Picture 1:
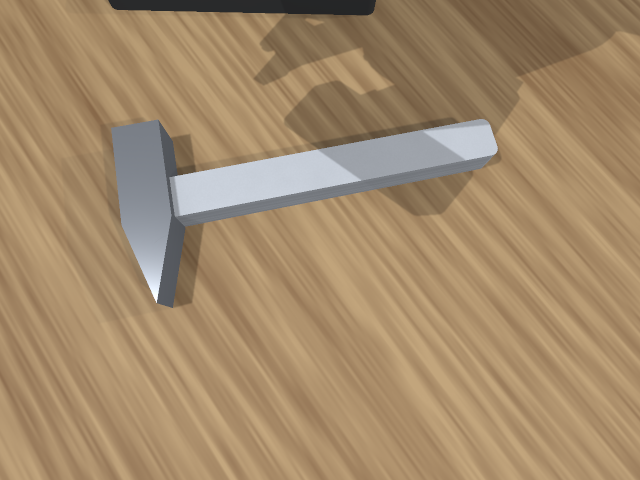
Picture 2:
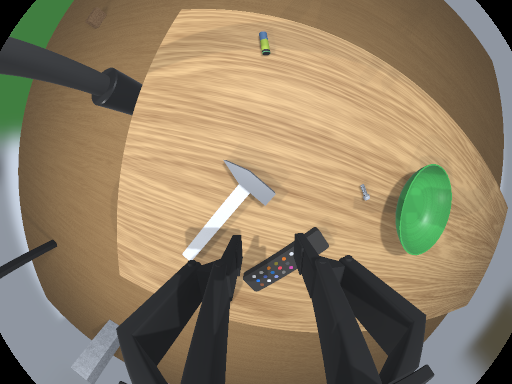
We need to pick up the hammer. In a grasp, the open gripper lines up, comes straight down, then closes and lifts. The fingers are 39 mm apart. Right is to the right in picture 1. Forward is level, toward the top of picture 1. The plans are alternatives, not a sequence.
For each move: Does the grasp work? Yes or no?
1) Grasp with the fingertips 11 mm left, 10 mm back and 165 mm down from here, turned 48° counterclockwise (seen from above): Yes
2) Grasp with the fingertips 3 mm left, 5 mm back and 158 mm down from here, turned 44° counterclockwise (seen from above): Yes
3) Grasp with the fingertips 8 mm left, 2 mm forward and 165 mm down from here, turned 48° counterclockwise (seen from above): Yes
